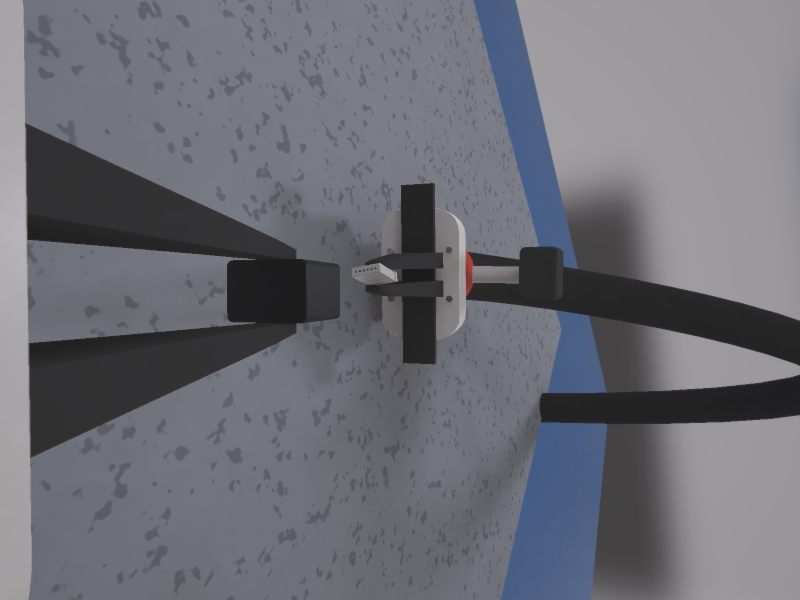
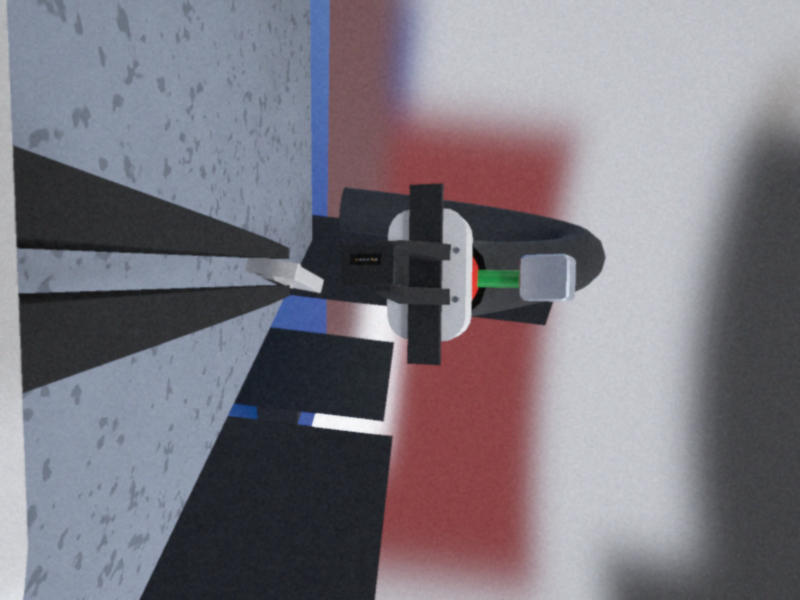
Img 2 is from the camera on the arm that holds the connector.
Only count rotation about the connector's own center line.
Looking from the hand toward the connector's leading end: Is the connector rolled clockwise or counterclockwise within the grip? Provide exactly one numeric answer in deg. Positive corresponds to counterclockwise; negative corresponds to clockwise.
-9

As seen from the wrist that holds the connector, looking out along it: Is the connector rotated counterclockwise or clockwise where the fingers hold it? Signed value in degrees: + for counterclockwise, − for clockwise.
-9

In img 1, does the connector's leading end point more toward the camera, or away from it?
Toward
